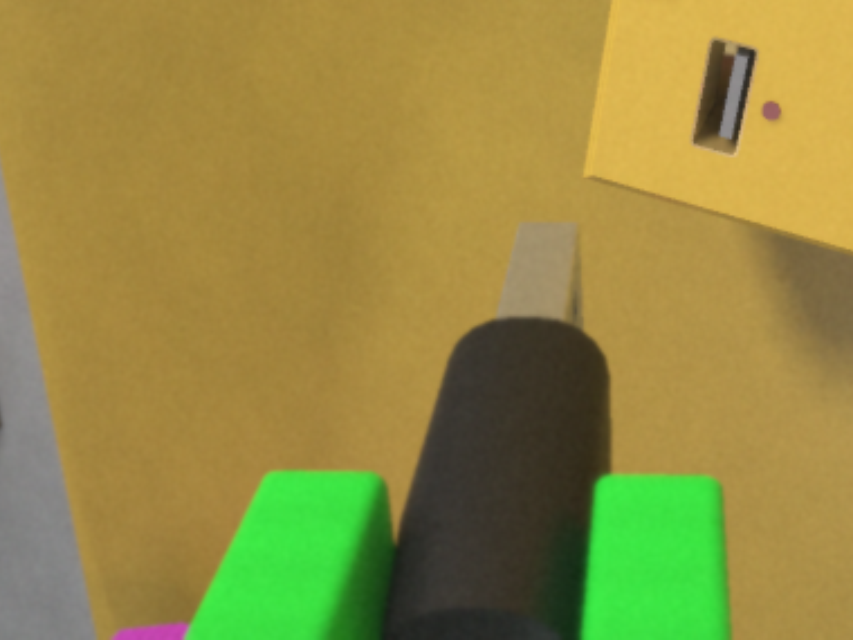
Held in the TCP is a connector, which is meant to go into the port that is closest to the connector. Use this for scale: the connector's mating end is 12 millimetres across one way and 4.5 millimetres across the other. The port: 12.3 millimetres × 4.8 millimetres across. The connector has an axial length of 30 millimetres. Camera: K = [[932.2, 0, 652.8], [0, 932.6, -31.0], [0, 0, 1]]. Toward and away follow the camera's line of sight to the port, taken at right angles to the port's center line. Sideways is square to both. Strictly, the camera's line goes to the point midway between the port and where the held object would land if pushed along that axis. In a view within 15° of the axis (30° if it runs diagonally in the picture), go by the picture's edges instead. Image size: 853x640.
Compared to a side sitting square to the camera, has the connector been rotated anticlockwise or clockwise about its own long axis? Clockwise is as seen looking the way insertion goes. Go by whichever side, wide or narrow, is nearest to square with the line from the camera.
anticlockwise
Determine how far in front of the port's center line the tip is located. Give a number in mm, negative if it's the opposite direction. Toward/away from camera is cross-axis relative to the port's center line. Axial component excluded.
-6.2
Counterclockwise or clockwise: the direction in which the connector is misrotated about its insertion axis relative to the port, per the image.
counterclockwise
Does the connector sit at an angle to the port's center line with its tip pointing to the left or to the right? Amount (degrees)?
15° left
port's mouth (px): (723, 97)
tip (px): (552, 288)
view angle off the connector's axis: 38°
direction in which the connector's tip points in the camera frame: [0.01, -0.32, 0.95]
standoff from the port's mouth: 33.7 mm
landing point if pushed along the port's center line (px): (662, 121)
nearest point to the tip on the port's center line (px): (638, 259)
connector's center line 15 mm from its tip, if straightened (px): (463, 422)
